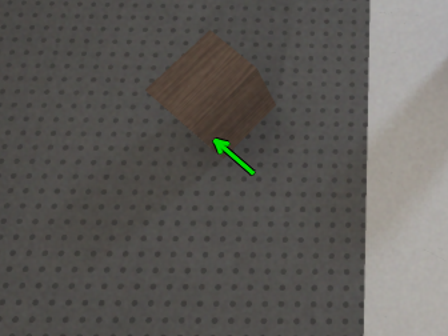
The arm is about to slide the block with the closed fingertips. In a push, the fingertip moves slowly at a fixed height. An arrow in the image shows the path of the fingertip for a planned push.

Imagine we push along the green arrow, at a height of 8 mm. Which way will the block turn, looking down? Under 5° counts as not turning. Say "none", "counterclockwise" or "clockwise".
clockwise
